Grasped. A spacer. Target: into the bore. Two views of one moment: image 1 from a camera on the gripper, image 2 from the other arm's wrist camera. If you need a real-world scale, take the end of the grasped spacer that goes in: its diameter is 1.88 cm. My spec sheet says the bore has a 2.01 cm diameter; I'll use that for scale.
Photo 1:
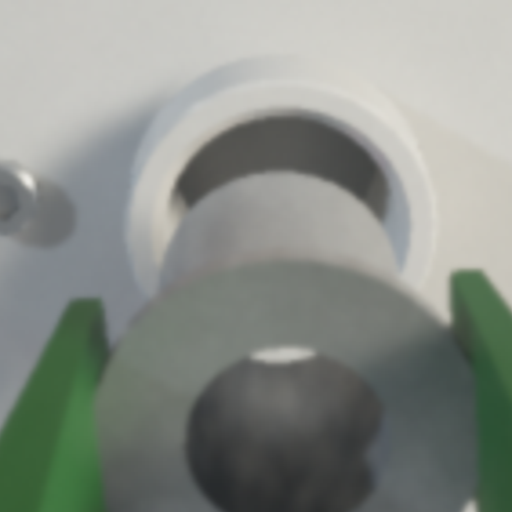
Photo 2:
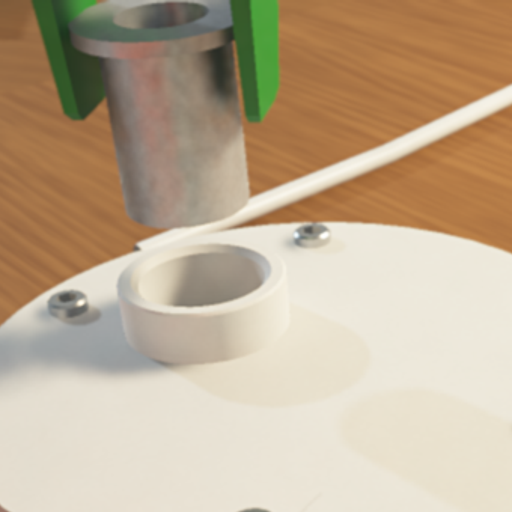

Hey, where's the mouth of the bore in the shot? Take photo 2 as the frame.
(201, 274)
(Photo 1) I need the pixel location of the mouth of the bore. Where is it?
(281, 232)
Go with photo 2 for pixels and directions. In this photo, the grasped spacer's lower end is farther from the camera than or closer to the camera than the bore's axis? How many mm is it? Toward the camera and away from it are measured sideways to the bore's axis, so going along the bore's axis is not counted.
0 mm
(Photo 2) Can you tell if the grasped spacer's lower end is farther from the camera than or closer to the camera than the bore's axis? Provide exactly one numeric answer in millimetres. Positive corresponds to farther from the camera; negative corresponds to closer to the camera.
0
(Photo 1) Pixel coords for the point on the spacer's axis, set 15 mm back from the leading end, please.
(283, 365)
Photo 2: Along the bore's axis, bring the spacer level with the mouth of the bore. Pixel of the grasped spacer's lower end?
(197, 274)
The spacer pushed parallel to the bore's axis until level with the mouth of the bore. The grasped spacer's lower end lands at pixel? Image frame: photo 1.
(274, 233)
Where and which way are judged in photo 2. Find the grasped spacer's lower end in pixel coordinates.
(187, 202)
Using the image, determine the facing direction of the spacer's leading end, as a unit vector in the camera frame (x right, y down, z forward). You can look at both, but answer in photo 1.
[0.00, -0.35, 0.94]
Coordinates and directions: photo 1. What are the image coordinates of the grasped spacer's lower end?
(278, 285)
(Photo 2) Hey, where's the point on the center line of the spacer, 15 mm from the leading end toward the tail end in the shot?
(173, 102)
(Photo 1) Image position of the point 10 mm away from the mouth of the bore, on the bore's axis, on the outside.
(285, 275)
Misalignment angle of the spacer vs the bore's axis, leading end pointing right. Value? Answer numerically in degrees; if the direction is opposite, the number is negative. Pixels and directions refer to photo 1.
1
